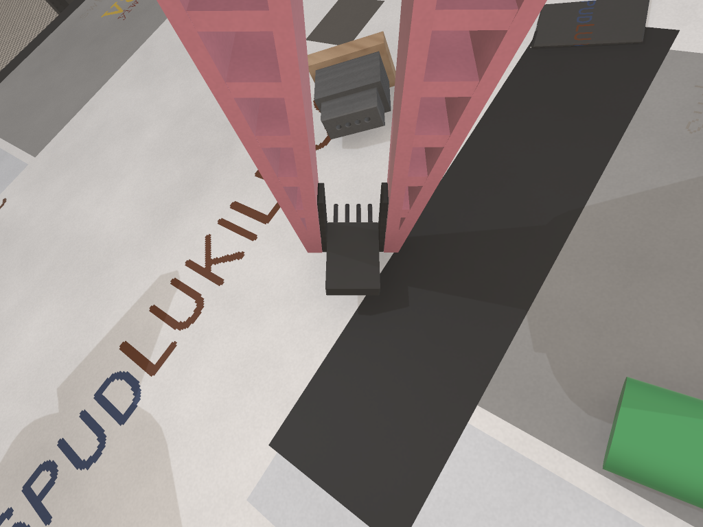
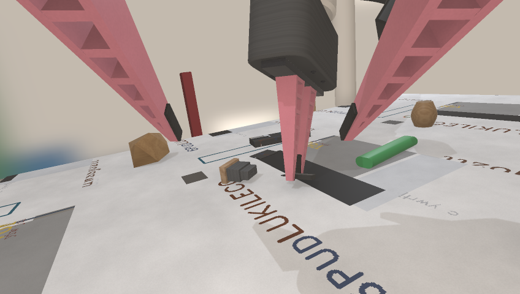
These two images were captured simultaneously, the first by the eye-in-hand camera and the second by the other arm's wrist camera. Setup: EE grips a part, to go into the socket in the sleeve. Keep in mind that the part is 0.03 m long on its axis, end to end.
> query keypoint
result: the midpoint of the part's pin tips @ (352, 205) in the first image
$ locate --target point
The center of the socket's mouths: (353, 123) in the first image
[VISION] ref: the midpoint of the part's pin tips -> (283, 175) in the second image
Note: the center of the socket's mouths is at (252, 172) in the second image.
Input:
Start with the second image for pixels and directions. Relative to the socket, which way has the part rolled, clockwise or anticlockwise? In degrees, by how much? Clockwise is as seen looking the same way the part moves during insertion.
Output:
19° clockwise
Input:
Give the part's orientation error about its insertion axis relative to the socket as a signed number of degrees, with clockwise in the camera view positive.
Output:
19°
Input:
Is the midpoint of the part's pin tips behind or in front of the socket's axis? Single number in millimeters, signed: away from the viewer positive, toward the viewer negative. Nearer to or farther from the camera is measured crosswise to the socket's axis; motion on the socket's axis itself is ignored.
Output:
-0.1
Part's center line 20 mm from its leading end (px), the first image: (352, 260)
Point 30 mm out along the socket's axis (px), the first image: (353, 191)
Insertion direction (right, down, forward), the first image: [0.00, -0.86, 0.51]
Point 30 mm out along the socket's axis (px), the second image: (278, 174)
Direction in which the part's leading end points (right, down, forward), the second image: [-0.88, -0.01, 0.47]
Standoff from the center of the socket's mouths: 35.2 mm
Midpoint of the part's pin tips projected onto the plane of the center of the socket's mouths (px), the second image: (252, 172)
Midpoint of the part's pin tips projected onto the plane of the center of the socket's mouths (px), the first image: (352, 123)
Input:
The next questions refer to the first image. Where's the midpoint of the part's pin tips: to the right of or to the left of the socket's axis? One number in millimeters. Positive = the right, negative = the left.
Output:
-0.1
